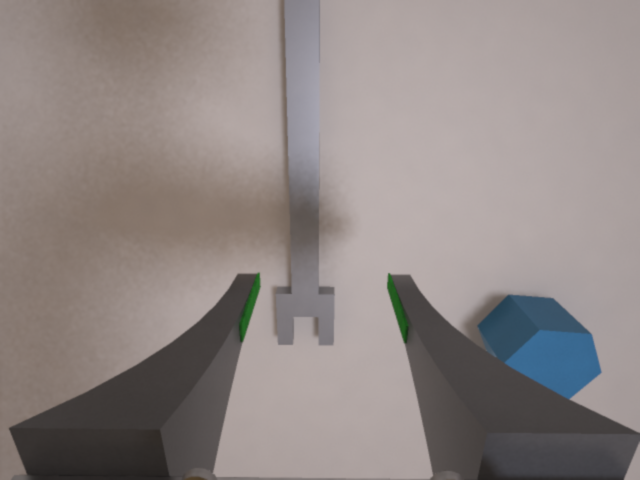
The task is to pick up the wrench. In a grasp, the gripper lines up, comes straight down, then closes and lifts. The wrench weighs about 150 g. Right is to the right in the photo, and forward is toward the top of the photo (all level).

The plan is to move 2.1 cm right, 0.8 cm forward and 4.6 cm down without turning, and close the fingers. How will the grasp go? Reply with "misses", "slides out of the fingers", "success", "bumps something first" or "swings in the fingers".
bumps something first

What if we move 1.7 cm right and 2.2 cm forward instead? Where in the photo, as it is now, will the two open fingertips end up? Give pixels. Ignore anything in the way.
[305, 223] and [440, 223]

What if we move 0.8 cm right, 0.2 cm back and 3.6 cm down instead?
[291, 246] and [393, 247]
